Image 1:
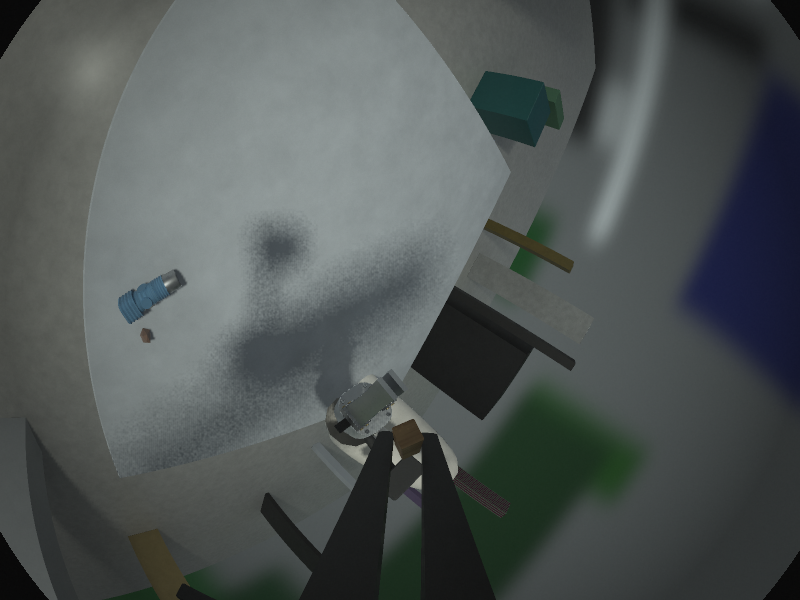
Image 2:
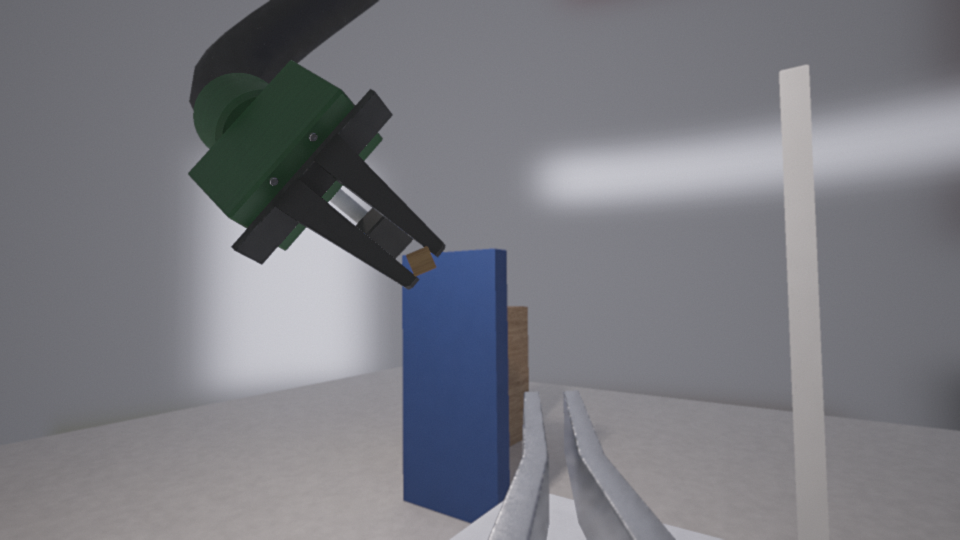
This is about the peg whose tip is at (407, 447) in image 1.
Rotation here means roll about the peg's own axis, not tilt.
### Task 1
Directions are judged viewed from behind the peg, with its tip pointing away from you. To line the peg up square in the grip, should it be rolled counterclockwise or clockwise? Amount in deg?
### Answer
clockwise, 27°

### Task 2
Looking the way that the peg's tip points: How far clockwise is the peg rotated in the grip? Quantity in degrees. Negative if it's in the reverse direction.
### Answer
-27

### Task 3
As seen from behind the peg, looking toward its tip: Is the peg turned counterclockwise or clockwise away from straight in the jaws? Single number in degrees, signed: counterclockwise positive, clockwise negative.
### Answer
27

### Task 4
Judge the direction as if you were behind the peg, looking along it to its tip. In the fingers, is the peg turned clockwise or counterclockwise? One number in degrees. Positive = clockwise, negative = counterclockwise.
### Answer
-27
